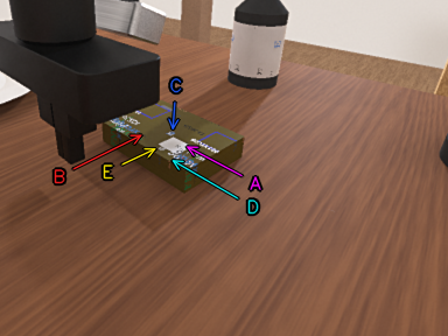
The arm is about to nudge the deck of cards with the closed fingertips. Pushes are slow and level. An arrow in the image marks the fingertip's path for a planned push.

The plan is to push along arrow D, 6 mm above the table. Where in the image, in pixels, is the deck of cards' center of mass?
(171, 138)

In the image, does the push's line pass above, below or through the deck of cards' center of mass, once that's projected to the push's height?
Below it

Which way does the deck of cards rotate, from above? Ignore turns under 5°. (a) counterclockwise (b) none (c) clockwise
c
